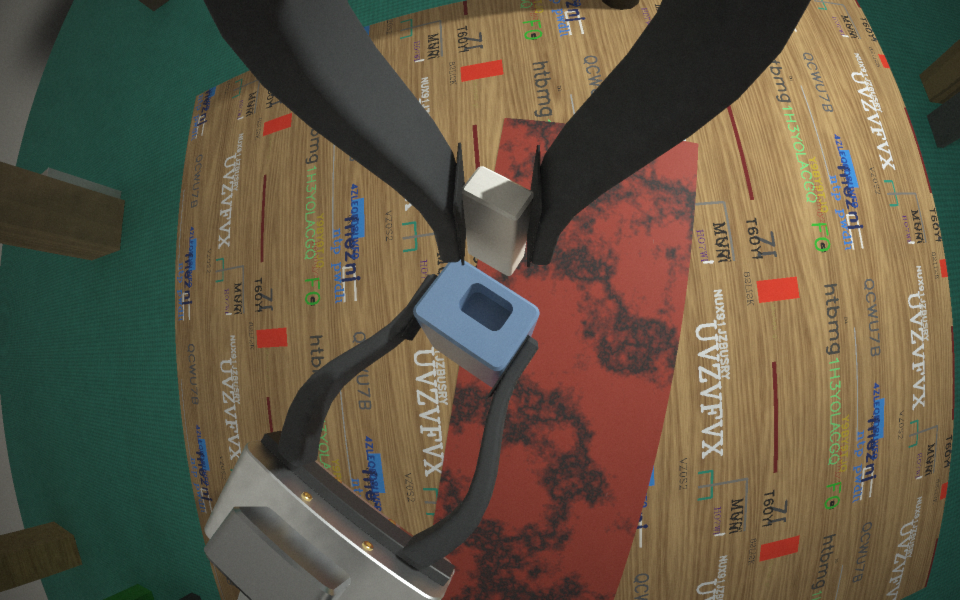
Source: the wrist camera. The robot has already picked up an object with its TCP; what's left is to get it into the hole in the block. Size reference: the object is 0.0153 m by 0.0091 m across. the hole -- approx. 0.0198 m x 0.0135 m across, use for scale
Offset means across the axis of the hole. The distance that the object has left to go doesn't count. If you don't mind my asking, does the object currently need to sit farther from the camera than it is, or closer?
closer
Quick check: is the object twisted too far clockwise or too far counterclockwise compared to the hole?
counterclockwise
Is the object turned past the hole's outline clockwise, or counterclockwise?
counterclockwise
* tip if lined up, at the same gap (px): (484, 264)
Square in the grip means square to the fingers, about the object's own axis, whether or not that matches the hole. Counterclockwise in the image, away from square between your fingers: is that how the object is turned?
No
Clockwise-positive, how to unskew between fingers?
-30°
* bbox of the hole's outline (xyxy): [455, 279, 516, 334]
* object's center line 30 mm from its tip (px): (497, 202)
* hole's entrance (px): (485, 306)
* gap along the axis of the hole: 42.2 mm
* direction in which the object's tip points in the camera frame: [-0.01, 0.33, 0.95]
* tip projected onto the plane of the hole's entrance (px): (494, 298)
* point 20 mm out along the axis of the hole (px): (485, 289)
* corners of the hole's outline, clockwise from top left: (474, 279), (516, 306), (496, 334), (455, 306)
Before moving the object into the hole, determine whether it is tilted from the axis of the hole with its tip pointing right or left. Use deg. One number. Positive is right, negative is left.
0
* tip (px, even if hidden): (495, 253)
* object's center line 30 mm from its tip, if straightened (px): (497, 202)
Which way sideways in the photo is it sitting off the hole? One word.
right
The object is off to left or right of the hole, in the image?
Right
